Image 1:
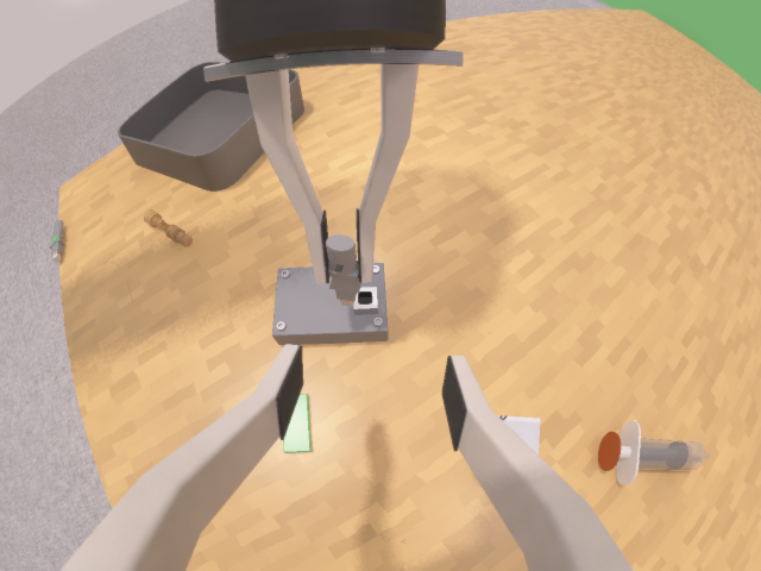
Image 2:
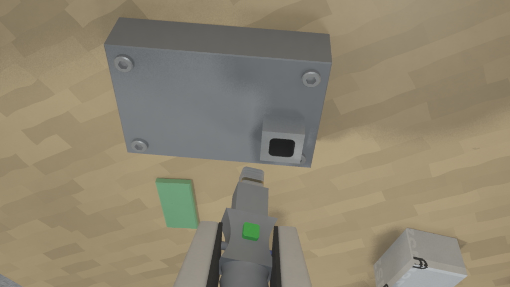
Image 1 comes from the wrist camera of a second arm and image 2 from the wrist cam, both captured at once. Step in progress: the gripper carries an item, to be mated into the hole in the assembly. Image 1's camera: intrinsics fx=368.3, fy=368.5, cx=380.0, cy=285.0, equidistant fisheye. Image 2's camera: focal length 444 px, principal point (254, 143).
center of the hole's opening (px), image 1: (365, 297)
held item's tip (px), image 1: (348, 300)
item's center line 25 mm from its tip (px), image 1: (344, 276)
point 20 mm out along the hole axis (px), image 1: (363, 280)
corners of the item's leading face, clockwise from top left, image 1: (343, 294), (355, 296), (353, 307), (340, 305)
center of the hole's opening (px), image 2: (281, 147)
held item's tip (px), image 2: (251, 174)
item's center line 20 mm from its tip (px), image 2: (248, 226)
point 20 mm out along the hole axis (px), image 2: (279, 196)
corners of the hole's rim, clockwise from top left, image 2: (270, 138), (295, 140), (292, 157), (268, 155)
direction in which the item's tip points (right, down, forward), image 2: [0.04, -0.69, 0.72]
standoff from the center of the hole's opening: 8.0 mm
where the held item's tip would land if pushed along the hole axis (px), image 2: (253, 156)
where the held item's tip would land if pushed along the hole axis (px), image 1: (349, 307)
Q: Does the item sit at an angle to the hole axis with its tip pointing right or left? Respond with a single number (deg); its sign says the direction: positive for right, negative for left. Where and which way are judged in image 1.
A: -1
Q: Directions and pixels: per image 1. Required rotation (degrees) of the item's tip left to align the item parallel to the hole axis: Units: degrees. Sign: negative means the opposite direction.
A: -1
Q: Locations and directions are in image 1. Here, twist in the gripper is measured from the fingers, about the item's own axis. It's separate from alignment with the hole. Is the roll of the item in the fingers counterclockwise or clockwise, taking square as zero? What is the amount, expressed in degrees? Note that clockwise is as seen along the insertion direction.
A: 13° clockwise
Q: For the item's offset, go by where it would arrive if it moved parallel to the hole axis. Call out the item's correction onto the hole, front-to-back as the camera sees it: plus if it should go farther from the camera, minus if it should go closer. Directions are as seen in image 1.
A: +4.3 mm
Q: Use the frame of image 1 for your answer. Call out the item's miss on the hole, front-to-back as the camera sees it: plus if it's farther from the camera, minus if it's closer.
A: -4.3 mm
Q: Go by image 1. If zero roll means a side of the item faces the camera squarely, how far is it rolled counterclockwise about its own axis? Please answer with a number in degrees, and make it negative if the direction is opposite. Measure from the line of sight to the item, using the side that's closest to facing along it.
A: -20
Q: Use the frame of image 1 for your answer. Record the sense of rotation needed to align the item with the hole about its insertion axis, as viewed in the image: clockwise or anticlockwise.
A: anticlockwise
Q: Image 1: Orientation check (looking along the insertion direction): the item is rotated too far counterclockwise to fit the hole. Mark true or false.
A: False
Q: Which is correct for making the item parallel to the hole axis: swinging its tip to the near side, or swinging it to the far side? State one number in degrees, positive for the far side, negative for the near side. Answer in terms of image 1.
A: 1
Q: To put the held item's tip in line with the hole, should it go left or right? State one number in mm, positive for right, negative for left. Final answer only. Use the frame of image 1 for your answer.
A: 9.6
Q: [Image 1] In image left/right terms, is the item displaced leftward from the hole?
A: Yes
